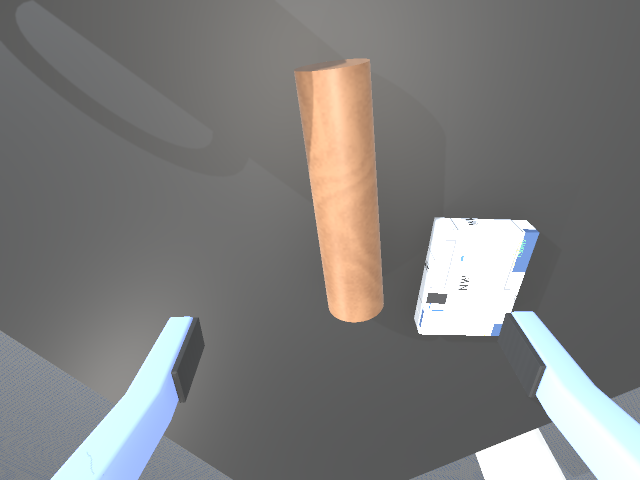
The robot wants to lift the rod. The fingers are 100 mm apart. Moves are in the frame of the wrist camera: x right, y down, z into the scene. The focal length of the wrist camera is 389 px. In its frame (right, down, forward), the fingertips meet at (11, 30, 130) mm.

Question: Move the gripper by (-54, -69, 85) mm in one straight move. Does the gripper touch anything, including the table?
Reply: Yes
